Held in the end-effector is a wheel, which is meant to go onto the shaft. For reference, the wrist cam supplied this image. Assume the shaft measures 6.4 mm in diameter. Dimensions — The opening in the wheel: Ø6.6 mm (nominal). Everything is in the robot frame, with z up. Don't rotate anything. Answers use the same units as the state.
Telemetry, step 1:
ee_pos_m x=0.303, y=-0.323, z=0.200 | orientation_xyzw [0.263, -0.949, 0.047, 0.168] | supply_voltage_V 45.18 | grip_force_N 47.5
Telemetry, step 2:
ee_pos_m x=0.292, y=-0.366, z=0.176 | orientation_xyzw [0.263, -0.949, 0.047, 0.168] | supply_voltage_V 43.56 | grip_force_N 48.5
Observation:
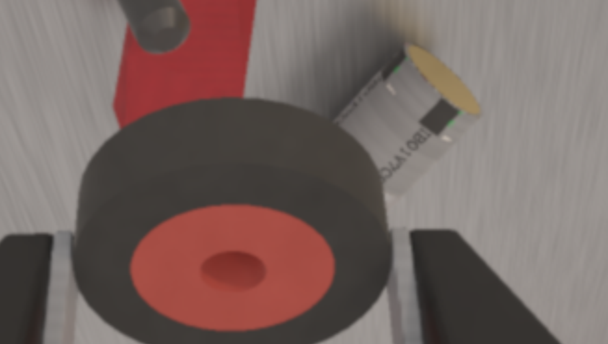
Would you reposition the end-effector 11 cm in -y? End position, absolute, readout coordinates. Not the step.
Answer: x=0.292, y=-0.476, z=0.176
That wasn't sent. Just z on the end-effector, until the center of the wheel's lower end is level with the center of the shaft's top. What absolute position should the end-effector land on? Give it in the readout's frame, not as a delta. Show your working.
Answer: Now at x=0.292, y=-0.366, z=0.176
Move by x=0.000, y=0.000, z=-0.021
x: 0.292 + 0.000 = 0.292
y: -0.366 + 0.000 = -0.366
z: 0.176 - 0.021 = 0.155
Answer: x=0.292, y=-0.366, z=0.155
